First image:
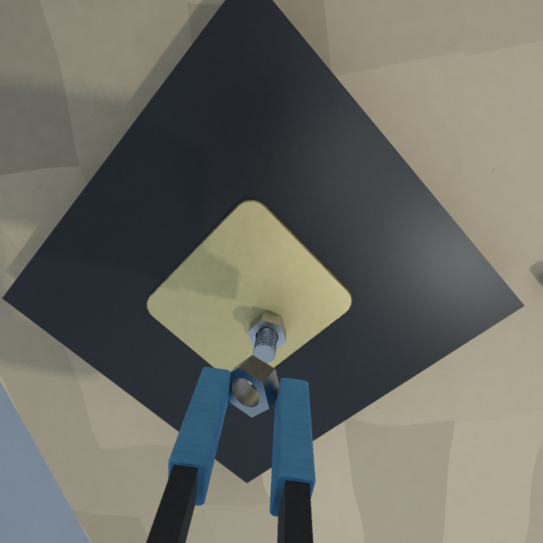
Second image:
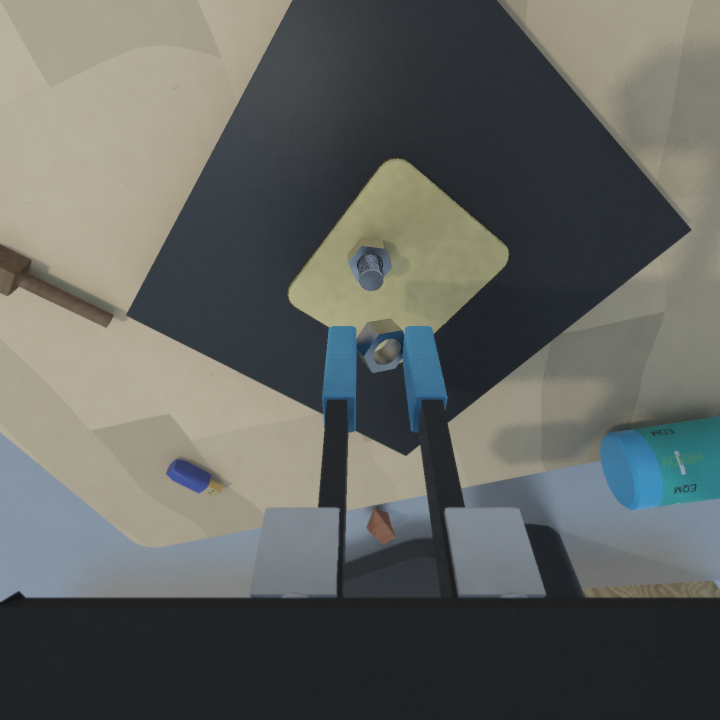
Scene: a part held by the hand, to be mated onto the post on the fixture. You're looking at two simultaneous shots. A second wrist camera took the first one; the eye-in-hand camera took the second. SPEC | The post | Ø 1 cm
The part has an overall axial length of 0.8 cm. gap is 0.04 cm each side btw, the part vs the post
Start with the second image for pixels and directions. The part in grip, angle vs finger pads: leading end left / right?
left
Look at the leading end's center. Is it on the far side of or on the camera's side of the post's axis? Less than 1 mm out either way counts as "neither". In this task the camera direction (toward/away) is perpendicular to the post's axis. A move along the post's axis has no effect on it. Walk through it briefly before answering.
The second image: leading end at (375, 339), post at (371, 280)
The first image: leading end at (258, 378), post at (264, 354)
Let g be the gap along the axis, d the offset away from the second image's camera, and s the offset to the right in the second image
s ≈ -0.5 mm
In the second image it looks 20.6 mm out along the axis: 0.48 g + 0.88 d = 20.6
In the first image it looks 8.4 mm out along the axis: 0.59 g - 0.8 d + 0.09 s = 8.4
Solving: g = 26.5 mm, d = 9.0 mm
Answer: far side
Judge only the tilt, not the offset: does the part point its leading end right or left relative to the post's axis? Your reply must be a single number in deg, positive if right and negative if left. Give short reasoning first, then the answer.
Leading end at (375, 339)
10 mm back along its center line: (389, 354)
If it were straight, that would be at (377, 356)
The difference has a component of 12.5 px right
At about 2.95 px/mm, that's 12.5 / 2.95 = 4.2 mm
Its rear end leans asin(4.2 / 10) = 25° that way, so its leading end points left
Answer: -25
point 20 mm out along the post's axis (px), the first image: (259, 386)
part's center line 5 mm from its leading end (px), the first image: (251, 386)
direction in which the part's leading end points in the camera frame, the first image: [0.49, -0.28, 0.82]
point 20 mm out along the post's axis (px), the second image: (374, 308)
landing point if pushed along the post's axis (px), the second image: (372, 300)
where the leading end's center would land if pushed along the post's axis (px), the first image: (265, 336)
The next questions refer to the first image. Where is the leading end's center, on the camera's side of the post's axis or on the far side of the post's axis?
camera's side
